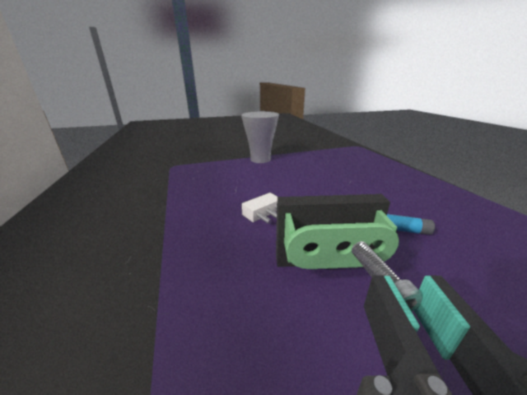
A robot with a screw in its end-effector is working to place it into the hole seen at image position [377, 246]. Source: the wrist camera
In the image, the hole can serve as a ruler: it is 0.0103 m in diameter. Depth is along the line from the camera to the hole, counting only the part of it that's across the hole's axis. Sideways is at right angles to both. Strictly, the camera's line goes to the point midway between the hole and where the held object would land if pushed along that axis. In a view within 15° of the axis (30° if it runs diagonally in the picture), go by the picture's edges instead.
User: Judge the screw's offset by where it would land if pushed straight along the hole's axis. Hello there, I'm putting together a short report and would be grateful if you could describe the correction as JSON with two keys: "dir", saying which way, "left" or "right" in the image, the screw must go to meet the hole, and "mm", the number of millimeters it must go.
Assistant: {"dir": "right", "mm": 9.3}

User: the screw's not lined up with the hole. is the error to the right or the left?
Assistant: to the left

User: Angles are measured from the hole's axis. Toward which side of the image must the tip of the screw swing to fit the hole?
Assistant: Right

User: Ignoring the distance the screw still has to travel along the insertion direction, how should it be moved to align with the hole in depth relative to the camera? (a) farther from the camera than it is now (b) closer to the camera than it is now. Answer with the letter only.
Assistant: a

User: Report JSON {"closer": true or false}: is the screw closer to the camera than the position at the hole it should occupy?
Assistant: {"closer": true}

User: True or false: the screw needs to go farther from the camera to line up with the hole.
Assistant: True
